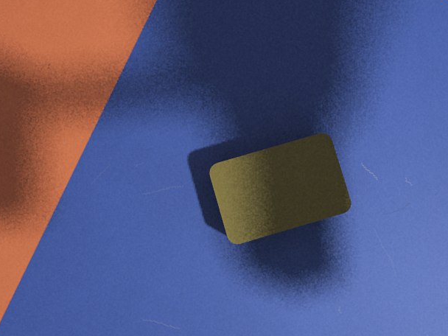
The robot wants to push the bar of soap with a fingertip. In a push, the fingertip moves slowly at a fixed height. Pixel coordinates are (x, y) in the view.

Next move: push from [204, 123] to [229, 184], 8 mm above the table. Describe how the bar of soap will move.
It slides, and turns counterclockwise by about 25° (seen from above).
